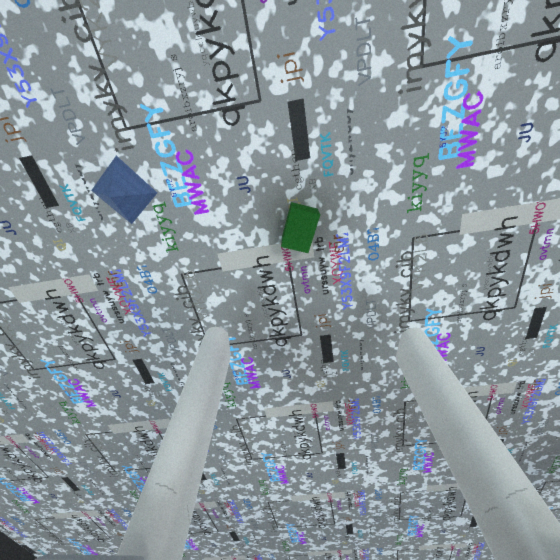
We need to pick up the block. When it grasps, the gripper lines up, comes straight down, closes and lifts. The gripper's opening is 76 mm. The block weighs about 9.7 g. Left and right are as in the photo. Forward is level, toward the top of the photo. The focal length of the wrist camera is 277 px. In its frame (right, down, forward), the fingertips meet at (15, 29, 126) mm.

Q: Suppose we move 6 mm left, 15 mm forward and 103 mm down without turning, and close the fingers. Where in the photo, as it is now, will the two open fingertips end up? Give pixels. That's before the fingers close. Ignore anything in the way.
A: (244, 237) and (344, 237)

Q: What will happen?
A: It's held firmly, and lifts cleanly.

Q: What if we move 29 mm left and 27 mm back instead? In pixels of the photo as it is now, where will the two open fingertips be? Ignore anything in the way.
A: (177, 384) and (328, 385)

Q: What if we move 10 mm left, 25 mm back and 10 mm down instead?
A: (217, 367) and (361, 367)
